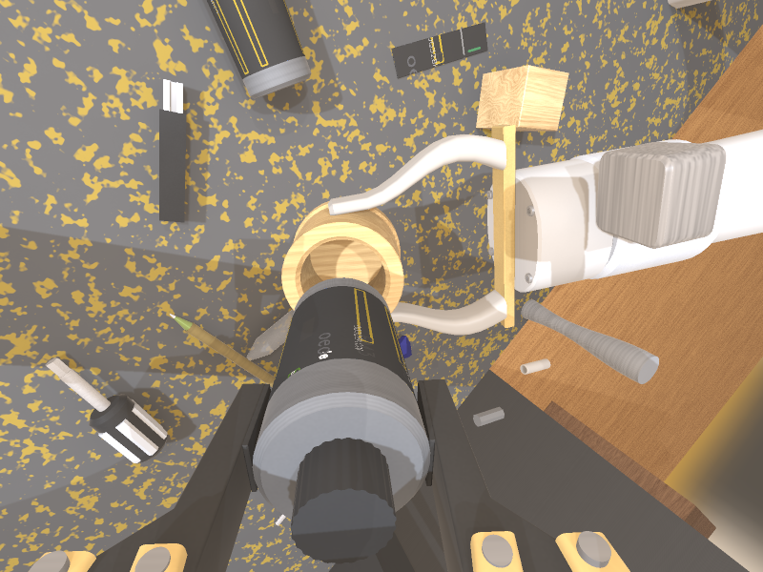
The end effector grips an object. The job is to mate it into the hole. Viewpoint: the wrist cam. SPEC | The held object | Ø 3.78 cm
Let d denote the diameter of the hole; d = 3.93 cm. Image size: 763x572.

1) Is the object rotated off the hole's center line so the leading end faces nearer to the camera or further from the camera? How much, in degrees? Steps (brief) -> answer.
If it were straight, the object would be seen about 30° from end-on
It's seen about 26° from end-on
Its back end leans 30 - 26 = 4° nearer to the camera, so its leading end points further from the camera
=> 4° further
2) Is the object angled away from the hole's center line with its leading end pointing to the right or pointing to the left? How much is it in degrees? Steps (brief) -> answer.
Leading end at [342, 321]
50 mm back along its center line: [343, 405]
If it were straight, that would be at [331, 414]
The difference has a component of 10.3 px to the right
At about 3.78 px/mm, that's 10.3 / 3.78 = 2.7 mm
Its back end leans asin(2.7 / 50) = 3° that way, so its leading end points to the left
=> 3° left
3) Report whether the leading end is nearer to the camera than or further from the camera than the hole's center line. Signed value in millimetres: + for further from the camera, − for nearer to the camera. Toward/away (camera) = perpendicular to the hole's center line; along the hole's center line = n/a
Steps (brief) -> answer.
Leading end at [342, 321], hole at [343, 282]
Gap along the axis ≈ 29.3 mm
Pushed straight in, it lands at [346, 290]
Its miss has a component of 7.4 px further from the camera
Scale that way ≈ 1.99 px/mm
Offset = 7.4 / 1.99 = 3.7 mm
=> 3.7
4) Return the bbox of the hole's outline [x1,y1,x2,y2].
[299, 240, 386, 319]
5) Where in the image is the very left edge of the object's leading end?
[298, 317]
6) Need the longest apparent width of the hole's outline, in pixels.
86
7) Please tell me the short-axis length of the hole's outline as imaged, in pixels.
78
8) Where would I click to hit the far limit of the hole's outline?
[338, 319]
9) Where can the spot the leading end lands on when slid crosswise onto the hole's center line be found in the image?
[338, 312]
